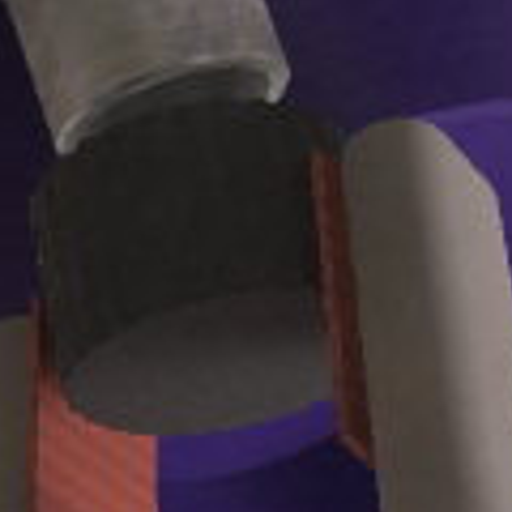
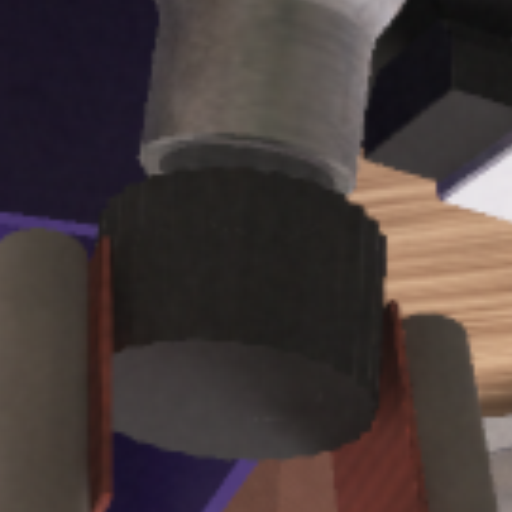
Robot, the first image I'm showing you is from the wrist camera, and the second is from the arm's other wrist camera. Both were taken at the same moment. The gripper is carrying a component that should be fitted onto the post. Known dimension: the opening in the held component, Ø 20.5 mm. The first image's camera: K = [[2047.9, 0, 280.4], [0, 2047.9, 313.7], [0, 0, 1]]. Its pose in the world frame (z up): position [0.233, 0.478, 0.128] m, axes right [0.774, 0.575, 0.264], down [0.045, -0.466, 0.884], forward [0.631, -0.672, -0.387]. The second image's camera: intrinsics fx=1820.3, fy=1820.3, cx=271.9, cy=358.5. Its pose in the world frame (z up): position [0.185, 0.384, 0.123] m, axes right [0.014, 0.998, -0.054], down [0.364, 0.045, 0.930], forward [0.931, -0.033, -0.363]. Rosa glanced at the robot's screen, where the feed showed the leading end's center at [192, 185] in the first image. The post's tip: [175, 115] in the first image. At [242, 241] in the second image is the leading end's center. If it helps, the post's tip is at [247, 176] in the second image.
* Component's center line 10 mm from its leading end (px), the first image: [217, 304]
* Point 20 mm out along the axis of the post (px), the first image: [261, 356]
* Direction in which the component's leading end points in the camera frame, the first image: [-0.20, -0.89, 0.41]
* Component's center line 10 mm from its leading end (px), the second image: [232, 348]
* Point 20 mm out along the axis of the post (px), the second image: [216, 403]
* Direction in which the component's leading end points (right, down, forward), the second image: [0.08, -0.91, 0.42]
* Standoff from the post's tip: 6.1 mm
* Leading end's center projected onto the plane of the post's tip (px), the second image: [251, 172]
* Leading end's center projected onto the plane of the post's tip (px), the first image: [166, 113]
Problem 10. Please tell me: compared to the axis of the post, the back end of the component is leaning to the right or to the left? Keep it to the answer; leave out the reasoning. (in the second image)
Right
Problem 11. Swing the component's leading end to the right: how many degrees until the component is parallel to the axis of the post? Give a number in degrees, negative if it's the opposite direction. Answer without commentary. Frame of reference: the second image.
2
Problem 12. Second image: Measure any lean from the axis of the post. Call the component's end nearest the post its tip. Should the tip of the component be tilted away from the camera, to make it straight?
No
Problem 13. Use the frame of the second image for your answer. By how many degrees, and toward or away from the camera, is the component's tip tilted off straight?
12 degrees, away from the camera.
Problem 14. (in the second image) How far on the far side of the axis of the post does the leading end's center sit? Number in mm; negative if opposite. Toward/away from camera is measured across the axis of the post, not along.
-1.3
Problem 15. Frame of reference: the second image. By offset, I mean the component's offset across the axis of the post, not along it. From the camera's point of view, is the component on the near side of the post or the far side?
The near side.
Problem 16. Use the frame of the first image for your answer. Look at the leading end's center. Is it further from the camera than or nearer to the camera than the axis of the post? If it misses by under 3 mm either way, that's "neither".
neither
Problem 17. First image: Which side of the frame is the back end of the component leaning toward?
Left
